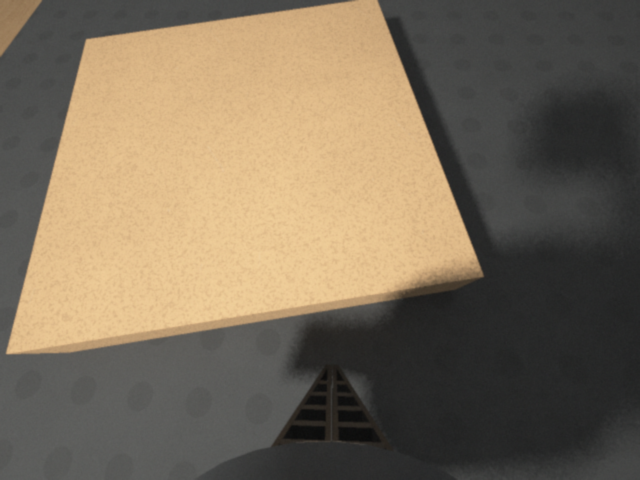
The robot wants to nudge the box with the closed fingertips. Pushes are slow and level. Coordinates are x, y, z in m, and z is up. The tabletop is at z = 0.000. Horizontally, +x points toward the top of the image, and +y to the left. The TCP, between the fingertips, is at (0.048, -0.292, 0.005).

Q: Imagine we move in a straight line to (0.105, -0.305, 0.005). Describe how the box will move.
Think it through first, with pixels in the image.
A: The push goes from (332, 369) to (356, 240).
In the image, it goes mostly up.
The center of mass is at (246, 147). Projected to the push's height, it's at (250, 157).
The push's line passes right of the center of mass.
Pushing up, right of the center of mass, turns it counterclockwise.
Answer: It slides, and turns counterclockwise by about 10° (seen from above).

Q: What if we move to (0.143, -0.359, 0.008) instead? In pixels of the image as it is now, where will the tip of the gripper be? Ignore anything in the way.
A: (457, 169)
